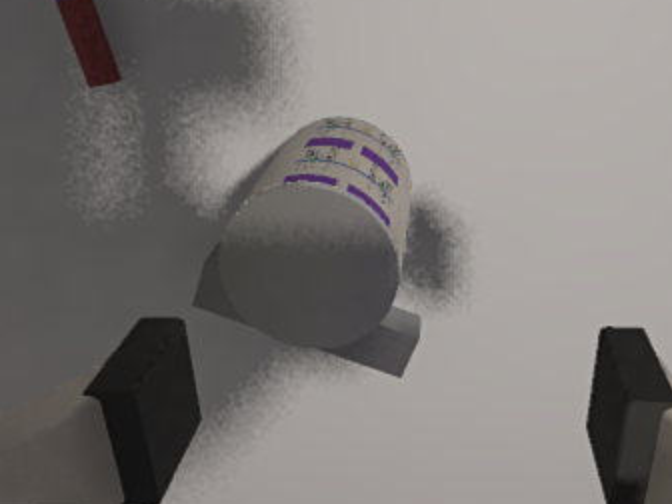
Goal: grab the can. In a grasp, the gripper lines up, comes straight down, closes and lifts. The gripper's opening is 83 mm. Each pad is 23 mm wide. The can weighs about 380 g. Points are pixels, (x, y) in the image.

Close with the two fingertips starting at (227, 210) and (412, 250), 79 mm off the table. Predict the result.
It's held firmly, and lifts cleanly.
